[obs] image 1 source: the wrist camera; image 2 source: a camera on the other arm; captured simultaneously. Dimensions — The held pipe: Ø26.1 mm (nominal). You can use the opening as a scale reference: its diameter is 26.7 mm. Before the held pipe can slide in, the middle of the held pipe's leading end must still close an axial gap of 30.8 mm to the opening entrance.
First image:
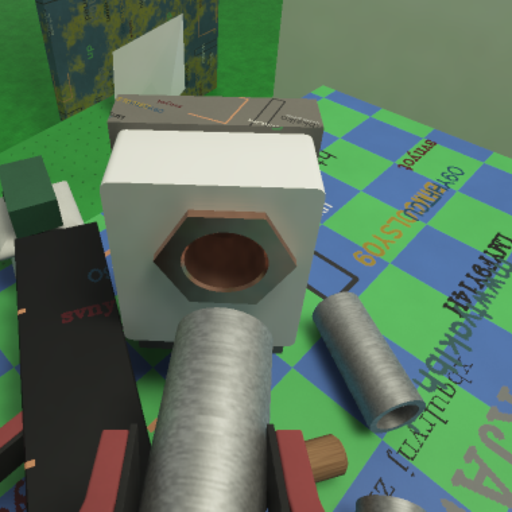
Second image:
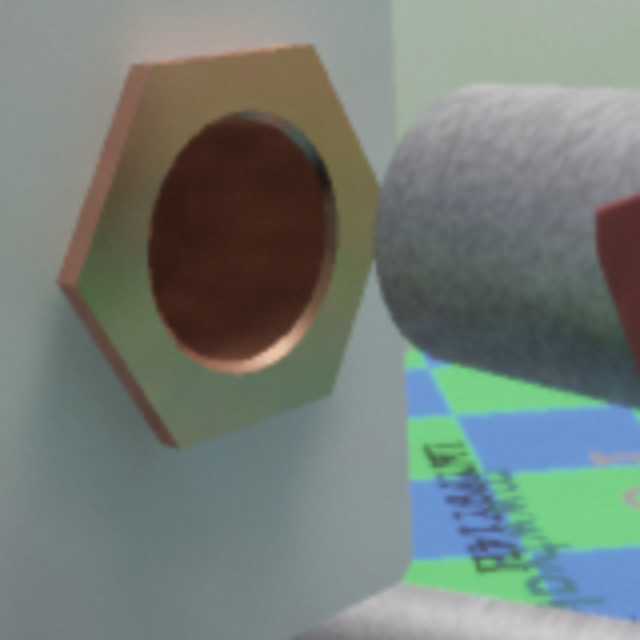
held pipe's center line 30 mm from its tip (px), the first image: (209, 453)
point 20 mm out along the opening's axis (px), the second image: (388, 263)
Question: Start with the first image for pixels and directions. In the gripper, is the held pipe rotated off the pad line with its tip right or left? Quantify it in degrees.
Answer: right, 8°
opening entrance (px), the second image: (248, 243)
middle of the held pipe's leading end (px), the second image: (477, 226)
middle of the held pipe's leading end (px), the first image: (224, 337)
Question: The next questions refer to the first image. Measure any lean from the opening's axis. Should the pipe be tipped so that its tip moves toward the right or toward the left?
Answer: Its tip should move toward the left.
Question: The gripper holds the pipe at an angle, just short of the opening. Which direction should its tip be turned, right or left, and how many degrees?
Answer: Left, 6 degrees
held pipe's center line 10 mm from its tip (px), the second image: (562, 238)
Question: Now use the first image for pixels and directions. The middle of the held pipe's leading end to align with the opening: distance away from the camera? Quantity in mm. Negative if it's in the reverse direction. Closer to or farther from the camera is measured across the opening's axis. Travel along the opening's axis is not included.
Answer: 5
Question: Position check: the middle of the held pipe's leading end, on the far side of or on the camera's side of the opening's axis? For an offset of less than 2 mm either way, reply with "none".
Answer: camera's side
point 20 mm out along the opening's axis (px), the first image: (223, 315)
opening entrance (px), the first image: (224, 264)
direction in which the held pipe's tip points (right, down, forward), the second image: [-0.61, -0.14, 0.78]
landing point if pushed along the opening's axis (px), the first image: (225, 254)
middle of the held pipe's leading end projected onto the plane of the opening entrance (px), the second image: (247, 200)
